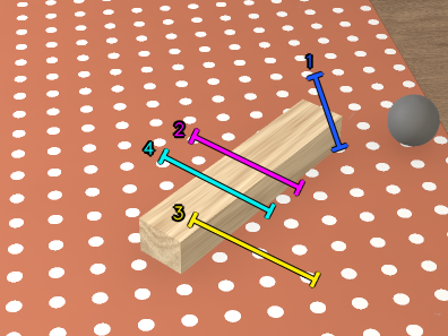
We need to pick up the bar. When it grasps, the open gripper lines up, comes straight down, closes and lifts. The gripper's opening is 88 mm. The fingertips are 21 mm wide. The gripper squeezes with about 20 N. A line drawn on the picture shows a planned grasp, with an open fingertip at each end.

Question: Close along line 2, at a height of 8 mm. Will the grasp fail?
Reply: No
